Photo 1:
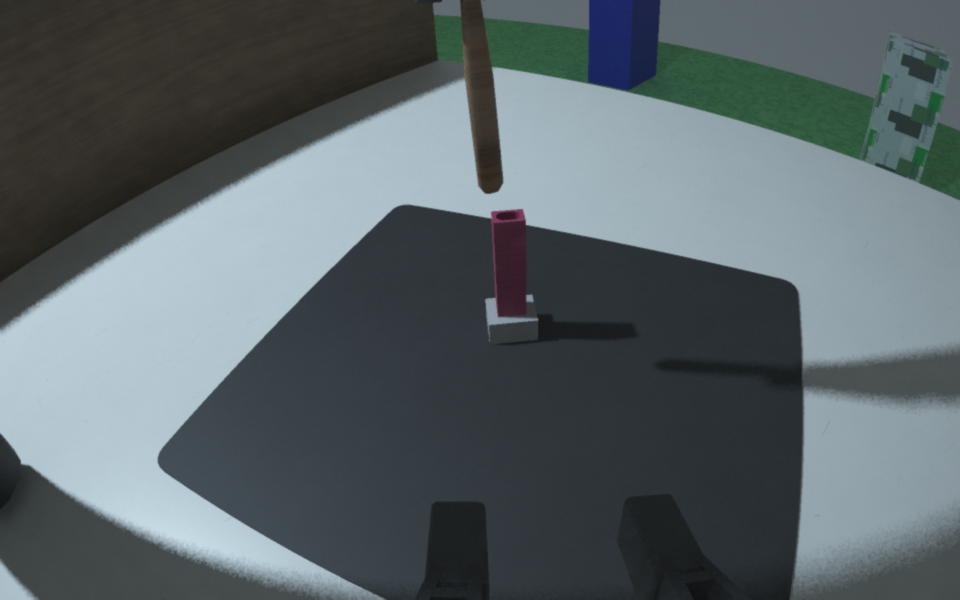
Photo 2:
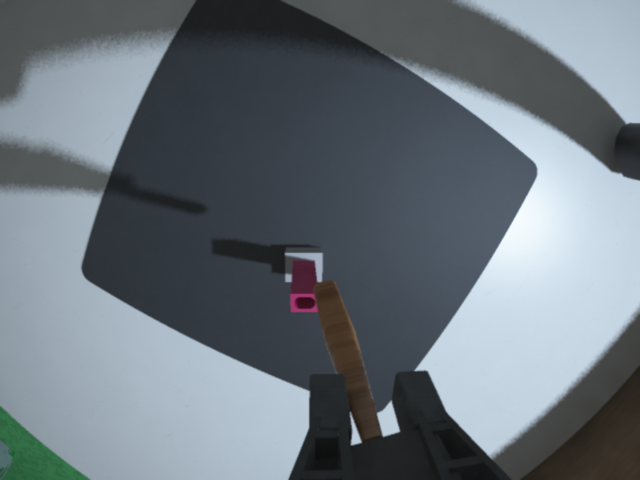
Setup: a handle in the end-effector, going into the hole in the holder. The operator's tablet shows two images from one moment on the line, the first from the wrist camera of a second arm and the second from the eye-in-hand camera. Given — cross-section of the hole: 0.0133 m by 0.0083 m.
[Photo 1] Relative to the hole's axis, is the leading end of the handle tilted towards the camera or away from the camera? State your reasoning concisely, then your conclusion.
If it were straight, the handle would be seen about 62° from end-on
It's seen about 60° from end-on
Its back end leans 62 - 60 = 2° towards the camera, so its leading end points away from the camera
Answer: away

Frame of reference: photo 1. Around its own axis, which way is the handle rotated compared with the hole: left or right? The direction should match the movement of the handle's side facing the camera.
right

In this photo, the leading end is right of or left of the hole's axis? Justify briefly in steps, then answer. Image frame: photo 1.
Leading end at x=491, y=191, hole at x=508, y=215
Gap along the axis ≈ 28.4 mm
Pushed straight in, it lands at x=494, y=241
Its miss has a component of 15.0 px left
Scale that way ≈ 1.96 px/mm
Offset = 15.0 / 1.96 = 7.7 mm
Answer: left

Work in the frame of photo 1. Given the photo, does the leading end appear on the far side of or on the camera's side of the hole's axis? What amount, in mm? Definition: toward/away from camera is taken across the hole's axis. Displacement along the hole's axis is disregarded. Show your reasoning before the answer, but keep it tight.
Photo 1: leading end at x=491, y=191, hole at x=508, y=215
Photo 2: leading end at x=323, y=284, hole at x=304, y=303
Let g be the gap along the axis, d the offset away from photo 1's camera, and s the offset to the right in photo 1
s ≈ -7.7 mm
In photo 1 it looks 11.8 mm out along the axis: 0.86 g + 0.51 d + 0.01 s = 11.8
In photo 2 it looks -9.2 mm out along the axis: 0.42 g + 0.9 d - 0.1 s = -9.2
Solving: g = 28.2 mm, d = -24.2 mm
Answer: 24.2 mm to the camera's side

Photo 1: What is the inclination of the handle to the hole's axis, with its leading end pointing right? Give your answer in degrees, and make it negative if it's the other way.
3

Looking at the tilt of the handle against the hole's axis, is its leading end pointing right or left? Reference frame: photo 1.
right

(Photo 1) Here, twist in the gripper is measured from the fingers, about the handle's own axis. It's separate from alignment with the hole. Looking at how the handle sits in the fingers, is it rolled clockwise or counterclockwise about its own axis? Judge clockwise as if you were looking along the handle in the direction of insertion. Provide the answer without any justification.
counterclockwise
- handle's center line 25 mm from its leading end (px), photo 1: x=486, y=142
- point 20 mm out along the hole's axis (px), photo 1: x=507, y=182
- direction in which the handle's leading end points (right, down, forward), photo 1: [0.10, 0.75, 0.66]
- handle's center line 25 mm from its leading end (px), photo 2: x=329, y=304
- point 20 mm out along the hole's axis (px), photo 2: x=305, y=318
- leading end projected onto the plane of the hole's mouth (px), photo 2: x=321, y=266

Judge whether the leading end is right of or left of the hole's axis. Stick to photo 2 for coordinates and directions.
right
